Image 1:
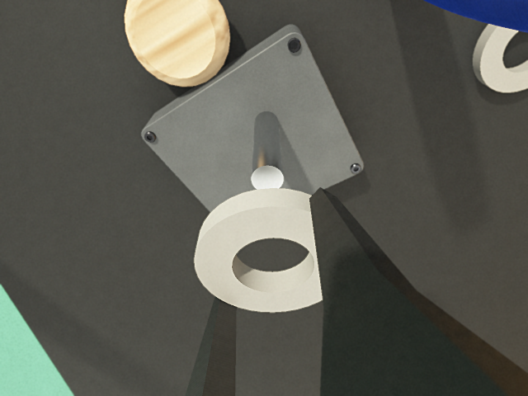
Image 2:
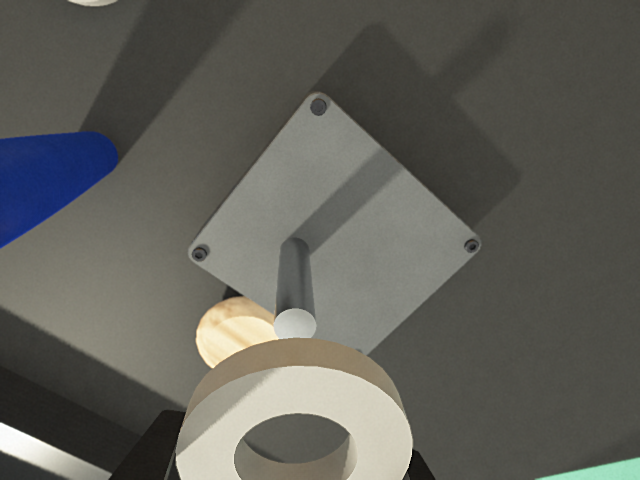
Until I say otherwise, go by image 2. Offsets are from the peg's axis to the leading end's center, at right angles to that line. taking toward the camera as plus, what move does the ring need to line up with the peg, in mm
-1.4 mm

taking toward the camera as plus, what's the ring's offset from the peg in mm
+1.4 mm

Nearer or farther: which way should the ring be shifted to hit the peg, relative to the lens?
Farther
